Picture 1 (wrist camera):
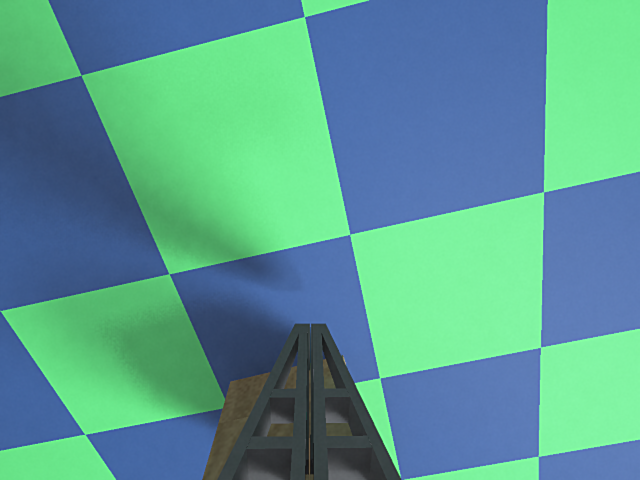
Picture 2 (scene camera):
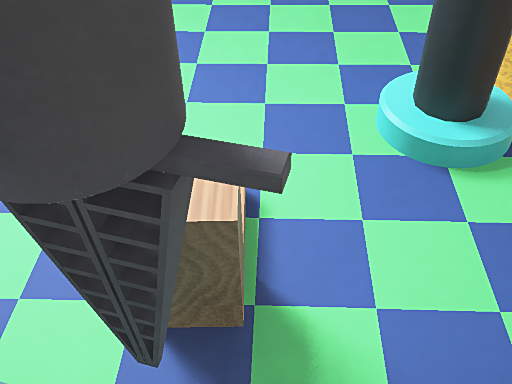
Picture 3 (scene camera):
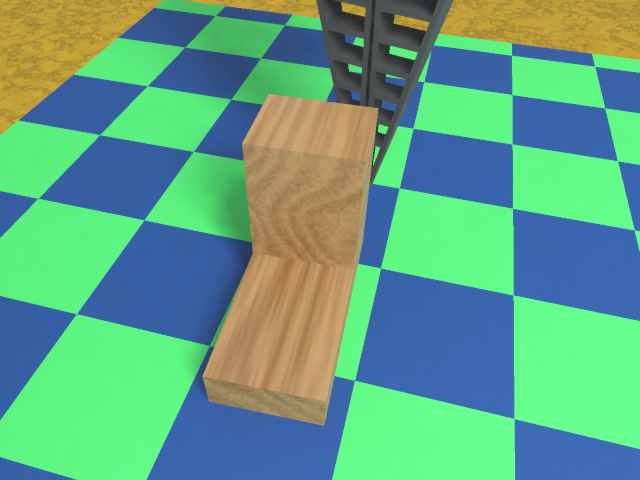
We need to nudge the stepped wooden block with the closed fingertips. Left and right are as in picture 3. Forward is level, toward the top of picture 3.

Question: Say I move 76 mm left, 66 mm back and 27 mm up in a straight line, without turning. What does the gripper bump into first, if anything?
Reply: The stepped wooden block
